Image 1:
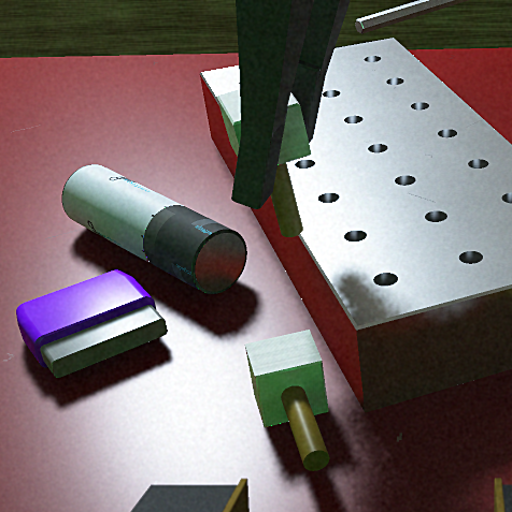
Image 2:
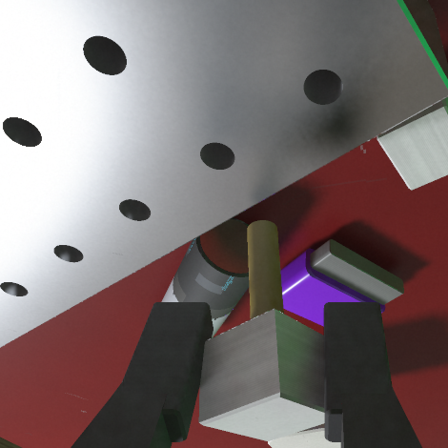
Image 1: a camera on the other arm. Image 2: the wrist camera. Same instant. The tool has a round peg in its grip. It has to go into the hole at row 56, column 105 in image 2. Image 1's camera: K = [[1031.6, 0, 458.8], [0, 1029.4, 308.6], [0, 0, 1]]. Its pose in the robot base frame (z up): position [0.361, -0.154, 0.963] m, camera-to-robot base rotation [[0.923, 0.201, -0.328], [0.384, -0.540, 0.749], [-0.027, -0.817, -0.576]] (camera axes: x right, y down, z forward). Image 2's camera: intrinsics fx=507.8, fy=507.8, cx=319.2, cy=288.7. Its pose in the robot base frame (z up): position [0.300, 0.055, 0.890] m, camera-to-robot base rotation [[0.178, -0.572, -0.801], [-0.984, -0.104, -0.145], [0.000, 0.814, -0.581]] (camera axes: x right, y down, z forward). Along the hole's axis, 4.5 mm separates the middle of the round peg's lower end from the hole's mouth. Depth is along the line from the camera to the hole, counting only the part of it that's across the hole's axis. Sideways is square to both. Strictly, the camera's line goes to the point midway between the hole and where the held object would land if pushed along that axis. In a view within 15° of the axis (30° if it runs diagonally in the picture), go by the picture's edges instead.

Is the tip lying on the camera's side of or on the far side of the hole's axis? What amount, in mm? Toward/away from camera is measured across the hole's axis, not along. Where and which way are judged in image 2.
25.6 mm to the far side
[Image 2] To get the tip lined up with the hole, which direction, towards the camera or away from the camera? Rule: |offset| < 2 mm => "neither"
towards
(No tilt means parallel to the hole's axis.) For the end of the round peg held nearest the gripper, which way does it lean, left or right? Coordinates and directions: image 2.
right
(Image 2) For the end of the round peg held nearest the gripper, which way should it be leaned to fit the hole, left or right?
left
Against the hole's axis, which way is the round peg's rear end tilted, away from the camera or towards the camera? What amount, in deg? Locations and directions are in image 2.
1° away
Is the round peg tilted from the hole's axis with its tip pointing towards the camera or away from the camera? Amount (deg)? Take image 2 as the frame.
1° towards
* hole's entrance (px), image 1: (436, 216)
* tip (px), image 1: (292, 230)
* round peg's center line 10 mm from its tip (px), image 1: (284, 200)
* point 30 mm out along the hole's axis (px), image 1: (431, 120)
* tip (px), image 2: (262, 229)
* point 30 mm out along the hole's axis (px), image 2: (45, 189)
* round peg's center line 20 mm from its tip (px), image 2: (267, 313)
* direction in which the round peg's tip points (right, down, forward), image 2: [-0.10, -0.84, 0.53]
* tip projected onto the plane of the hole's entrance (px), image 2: (263, 214)
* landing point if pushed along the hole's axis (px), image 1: (294, 244)
